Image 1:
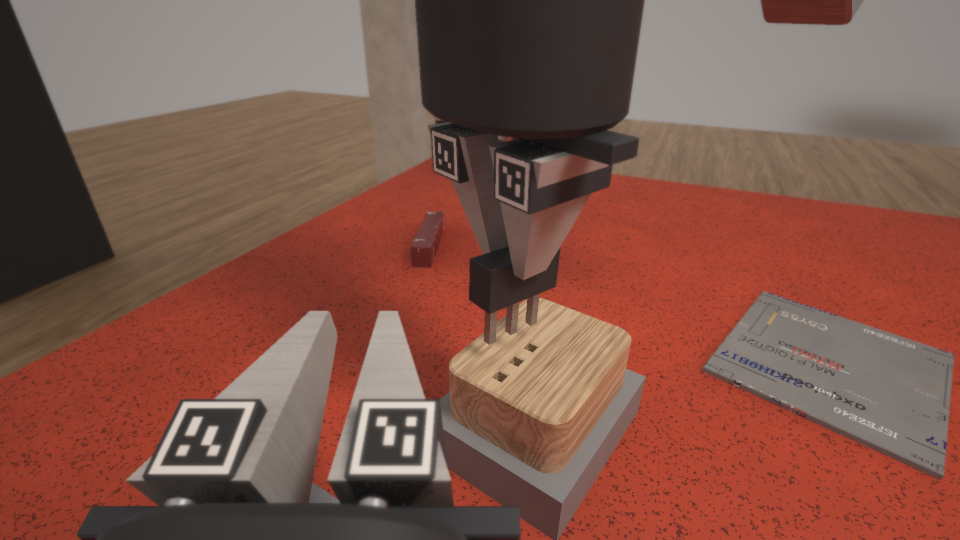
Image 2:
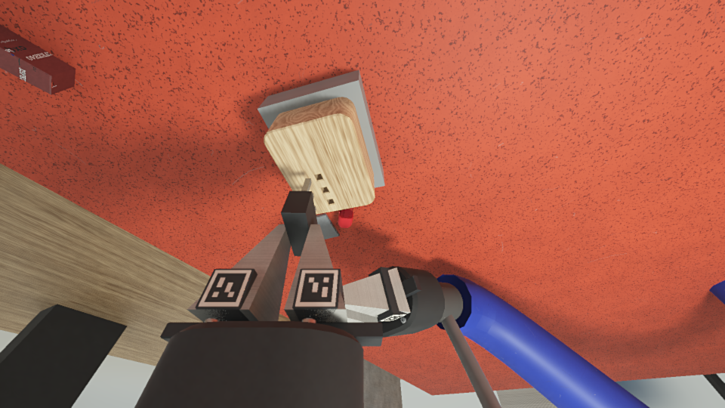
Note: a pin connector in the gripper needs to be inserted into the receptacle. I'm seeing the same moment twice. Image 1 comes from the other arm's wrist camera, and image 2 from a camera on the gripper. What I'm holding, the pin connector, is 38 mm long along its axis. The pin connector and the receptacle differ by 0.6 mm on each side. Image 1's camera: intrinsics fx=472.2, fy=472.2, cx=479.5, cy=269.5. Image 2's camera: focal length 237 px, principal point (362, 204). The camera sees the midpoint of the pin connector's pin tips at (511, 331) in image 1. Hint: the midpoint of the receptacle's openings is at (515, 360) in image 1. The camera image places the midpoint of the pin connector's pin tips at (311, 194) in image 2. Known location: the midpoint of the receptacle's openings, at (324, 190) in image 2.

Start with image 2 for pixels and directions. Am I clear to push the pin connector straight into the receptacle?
Not yet. Twist the pin connector 15° counterclockwise, as seen from its tail end. Move the pin connector 8.5 mm right and 1.3 mm away from the camera. Then push it straight in.
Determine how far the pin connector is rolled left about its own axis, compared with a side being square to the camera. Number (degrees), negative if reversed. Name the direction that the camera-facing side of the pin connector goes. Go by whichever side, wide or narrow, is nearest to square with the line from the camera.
20
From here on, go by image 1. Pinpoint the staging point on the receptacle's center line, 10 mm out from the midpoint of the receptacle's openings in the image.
(516, 341)
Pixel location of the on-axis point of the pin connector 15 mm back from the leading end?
(513, 302)
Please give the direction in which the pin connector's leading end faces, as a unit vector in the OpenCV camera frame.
[-0.03, 0.89, 0.46]
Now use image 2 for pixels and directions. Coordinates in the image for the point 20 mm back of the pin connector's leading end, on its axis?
(305, 214)
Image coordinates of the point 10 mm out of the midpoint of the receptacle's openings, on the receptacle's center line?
(322, 199)
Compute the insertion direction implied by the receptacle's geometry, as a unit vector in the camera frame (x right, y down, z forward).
[0.01, -0.69, 0.73]
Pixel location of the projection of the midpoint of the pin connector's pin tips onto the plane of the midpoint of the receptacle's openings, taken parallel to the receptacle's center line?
(313, 186)
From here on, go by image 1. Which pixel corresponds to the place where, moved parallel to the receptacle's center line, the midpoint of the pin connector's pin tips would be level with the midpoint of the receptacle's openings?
(510, 348)
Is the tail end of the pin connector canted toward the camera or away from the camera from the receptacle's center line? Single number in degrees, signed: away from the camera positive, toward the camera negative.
2
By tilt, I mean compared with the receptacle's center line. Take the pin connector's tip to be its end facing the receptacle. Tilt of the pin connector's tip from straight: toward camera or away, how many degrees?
Toward, 2°
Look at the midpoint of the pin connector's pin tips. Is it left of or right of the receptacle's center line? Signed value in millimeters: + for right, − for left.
-2.7
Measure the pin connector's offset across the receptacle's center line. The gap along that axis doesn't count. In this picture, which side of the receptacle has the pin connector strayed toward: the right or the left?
It has strayed toward the left.
